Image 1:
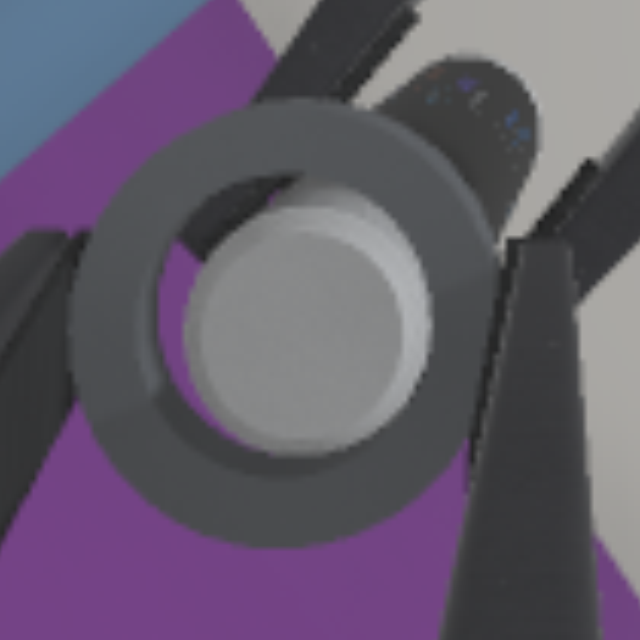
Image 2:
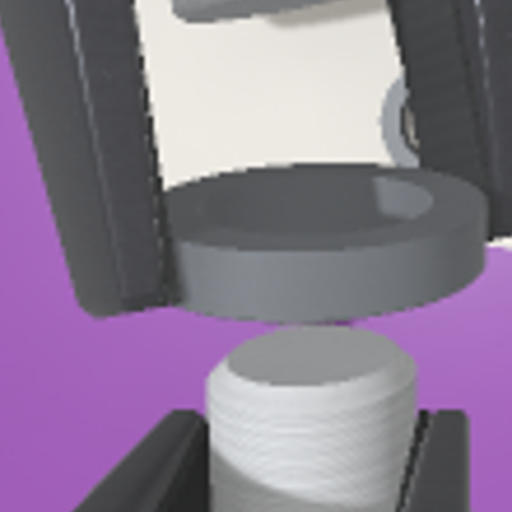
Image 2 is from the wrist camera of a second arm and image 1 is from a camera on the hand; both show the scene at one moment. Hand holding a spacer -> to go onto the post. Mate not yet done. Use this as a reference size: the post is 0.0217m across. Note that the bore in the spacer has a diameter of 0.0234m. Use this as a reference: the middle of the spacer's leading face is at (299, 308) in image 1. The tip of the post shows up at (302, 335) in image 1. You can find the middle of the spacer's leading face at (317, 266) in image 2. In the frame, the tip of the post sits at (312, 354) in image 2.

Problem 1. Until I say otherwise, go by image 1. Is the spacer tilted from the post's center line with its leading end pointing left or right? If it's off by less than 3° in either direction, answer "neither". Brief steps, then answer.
Leading end at (299, 308)
10 mm back along its center line: (274, 333)
If it were straight, that would be at (276, 334)
The difference has a component of 1.4 px left
At about 12.93 px/mm, that's 1.4 / 12.93 = 0.1 mm
Its tail end leans asin(0.1 / 10) = 1° that way, so its leading end points right
So: neither
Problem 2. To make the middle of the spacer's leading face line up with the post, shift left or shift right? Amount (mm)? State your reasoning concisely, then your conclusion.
Leading end at (299, 308), post at (302, 335)
Gap along the axis ≈ 11.0 mm
Pushed straight on, it lands at (321, 282)
Its miss has a component of 18.3 px right
Scale that way ≈ 11.42 px/mm
Offset = 18.3 / 11.42 = 1.6 mm
So: left, 1.6 mm
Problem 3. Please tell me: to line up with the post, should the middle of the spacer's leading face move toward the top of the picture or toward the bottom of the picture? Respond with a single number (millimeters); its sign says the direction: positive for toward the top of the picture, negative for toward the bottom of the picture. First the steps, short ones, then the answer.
Leading end at (299, 308), post at (302, 335)
Gap along the axis ≈ 11.0 mm
Pushed straight on, it lands at (321, 282)
Its miss has a component of 53.5 px toward the top of the picture
Scale that way ≈ 11.72 px/mm
Offset = 53.5 / 11.72 = 4.6 mm
So: -4.6
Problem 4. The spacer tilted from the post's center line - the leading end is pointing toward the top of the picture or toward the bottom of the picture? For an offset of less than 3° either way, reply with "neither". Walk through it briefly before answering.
Leading end at (299, 308)
10 mm back along its center line: (274, 333)
If it were straight, that would be at (276, 334)
The difference has a component of 0.9 px toward the top of the picture
At about 13.29 px/mm, that's 0.9 / 13.29 = 0.1 mm
Its tail end leans asin(0.1 / 10) = 1° that way, so its leading end points toward the bottom of the picture
So: neither
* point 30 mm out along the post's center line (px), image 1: (229, 426)
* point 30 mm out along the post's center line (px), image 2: (304, 73)
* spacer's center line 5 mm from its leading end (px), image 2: (316, 218)
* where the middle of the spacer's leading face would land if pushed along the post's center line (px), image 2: (320, 370)
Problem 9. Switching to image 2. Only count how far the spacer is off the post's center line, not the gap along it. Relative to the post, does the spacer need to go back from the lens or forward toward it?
Back from the lens, 4.8 mm.
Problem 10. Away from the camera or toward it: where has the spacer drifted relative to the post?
Toward it
